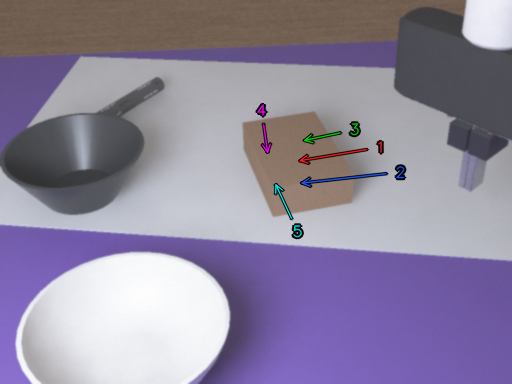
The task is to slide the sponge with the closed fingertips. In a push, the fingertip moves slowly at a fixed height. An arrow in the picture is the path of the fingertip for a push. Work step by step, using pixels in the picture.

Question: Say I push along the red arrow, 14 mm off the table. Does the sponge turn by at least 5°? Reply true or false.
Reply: Center of mass: (295, 161)
Path: (367, 149) to (300, 160)
Looking along the push, its line passes 1 mm right of the center of mass.
That leaves almost no lever to turn it.
Answer: false
